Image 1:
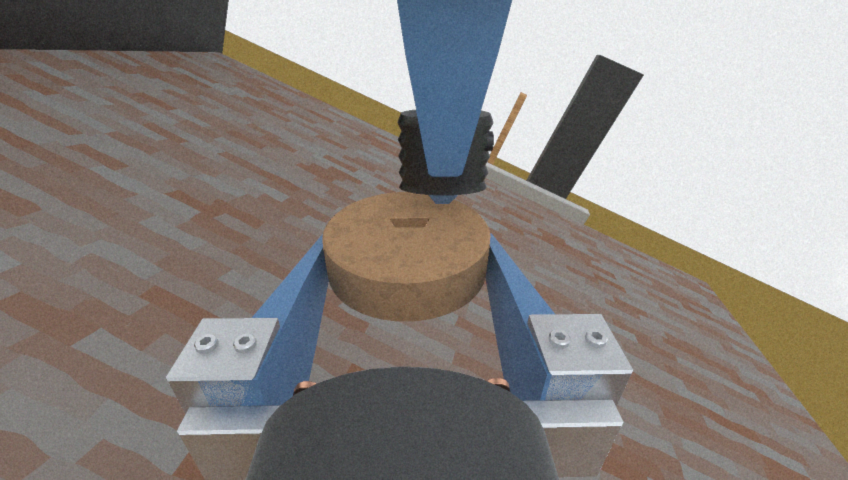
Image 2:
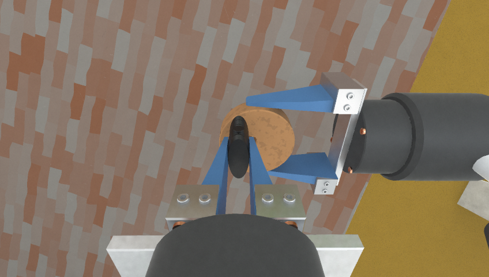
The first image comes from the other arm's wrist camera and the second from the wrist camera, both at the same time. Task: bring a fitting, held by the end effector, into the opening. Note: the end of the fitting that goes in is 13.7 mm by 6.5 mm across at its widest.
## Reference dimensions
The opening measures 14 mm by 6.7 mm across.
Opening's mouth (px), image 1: (409, 222)
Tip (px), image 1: (442, 201)
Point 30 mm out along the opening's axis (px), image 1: (408, 139)
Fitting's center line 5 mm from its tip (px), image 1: (442, 189)
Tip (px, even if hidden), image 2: (239, 131)
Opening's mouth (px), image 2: (251, 143)
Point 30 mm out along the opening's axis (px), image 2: (253, 169)
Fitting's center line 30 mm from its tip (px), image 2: (238, 157)
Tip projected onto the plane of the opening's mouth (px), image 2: (239, 129)
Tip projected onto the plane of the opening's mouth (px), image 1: (442, 209)
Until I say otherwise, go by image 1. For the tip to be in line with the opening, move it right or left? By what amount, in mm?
Left, 11.7 mm
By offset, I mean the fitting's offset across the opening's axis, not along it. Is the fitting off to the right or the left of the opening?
It's off to the right.
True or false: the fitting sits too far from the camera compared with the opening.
True
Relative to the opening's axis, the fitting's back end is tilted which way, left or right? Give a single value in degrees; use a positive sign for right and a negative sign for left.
0
